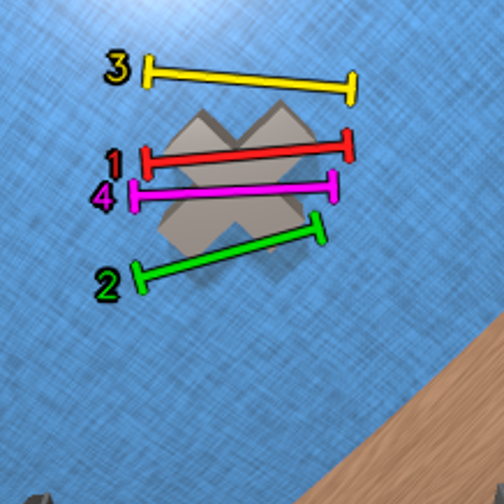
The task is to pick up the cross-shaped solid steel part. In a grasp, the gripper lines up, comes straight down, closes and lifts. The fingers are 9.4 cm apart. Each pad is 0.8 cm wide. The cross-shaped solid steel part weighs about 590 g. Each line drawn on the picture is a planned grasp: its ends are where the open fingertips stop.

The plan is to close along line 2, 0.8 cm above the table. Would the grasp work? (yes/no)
no
